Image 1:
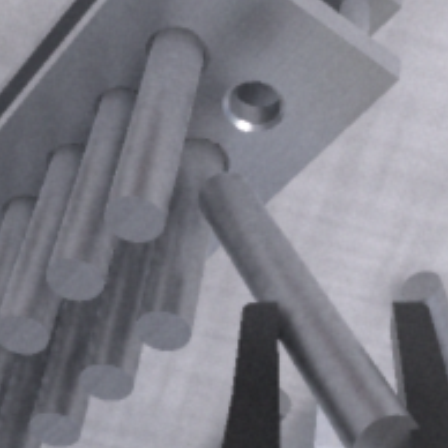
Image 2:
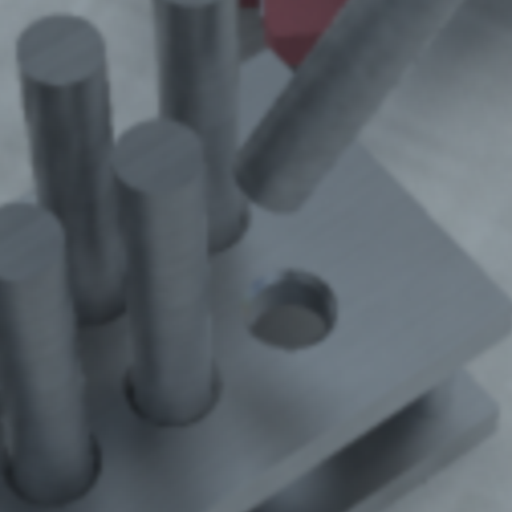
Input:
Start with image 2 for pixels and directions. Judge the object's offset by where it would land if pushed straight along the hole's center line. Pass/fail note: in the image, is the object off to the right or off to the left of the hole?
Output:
Off to the left
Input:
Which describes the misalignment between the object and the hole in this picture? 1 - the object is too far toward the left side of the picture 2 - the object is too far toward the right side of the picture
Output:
1
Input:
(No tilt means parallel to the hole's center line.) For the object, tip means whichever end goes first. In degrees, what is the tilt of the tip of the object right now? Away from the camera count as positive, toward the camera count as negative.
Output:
-5.2°
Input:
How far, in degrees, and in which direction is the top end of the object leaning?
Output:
26.2° to the right
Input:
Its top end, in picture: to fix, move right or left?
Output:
left
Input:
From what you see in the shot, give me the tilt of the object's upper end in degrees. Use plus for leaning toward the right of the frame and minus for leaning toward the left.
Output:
26.2°
